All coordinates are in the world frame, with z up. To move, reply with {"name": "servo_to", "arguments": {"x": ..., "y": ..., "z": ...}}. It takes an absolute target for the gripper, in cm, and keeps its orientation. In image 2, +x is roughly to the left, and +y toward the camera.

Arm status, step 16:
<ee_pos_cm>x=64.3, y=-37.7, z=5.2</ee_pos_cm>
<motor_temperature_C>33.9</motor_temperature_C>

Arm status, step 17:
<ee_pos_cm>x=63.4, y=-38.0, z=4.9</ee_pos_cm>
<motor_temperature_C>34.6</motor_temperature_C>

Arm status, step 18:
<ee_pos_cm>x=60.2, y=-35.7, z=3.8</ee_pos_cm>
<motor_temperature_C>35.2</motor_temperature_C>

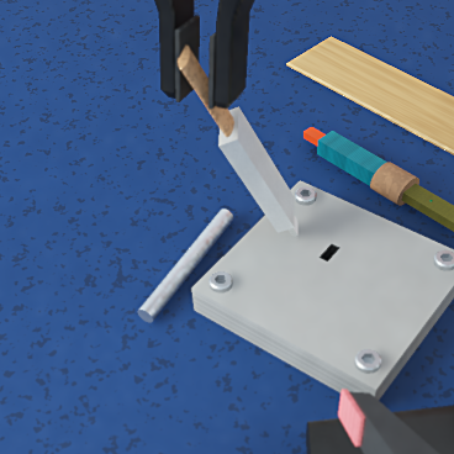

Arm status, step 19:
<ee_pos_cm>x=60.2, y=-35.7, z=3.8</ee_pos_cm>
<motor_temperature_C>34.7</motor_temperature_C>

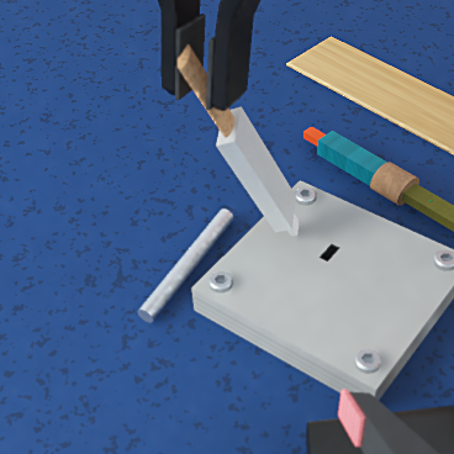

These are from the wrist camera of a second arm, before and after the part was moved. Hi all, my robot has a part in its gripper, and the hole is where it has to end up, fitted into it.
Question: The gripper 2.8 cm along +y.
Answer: {"name": "servo_to", "arguments": {"x": 60.2, "y": -32.9, "z": 3.8}}
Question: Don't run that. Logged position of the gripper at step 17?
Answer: x=63.4, y=-38.0, z=4.9
